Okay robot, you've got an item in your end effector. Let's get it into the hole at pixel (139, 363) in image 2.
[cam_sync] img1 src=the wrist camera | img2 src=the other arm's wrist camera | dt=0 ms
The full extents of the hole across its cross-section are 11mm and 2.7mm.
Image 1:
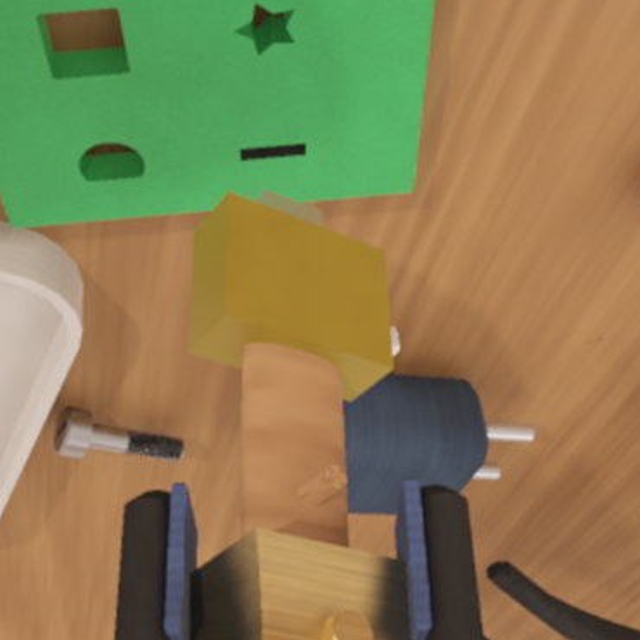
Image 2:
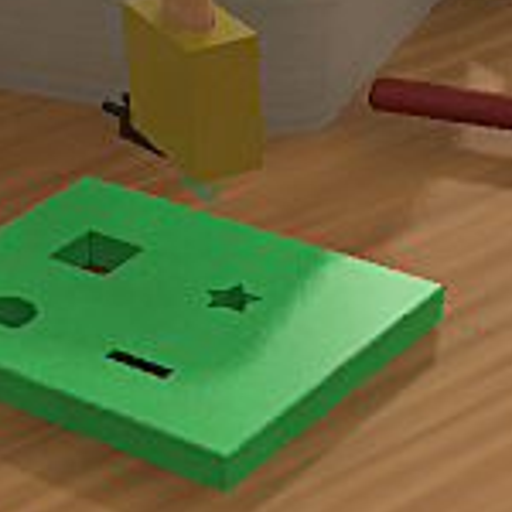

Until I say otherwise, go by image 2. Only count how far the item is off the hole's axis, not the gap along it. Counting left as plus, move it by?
8 mm

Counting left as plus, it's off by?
-8 mm

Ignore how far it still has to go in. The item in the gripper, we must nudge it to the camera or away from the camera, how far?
To the camera, 10 mm.

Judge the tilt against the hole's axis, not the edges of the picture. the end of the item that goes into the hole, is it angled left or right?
right

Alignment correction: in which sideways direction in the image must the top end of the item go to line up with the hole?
Right

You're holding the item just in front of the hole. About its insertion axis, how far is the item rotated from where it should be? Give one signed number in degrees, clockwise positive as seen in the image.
+32°

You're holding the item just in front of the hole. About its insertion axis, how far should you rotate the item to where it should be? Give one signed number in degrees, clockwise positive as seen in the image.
-32°

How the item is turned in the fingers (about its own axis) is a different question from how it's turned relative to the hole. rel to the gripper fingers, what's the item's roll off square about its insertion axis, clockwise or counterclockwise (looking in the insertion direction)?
clockwise
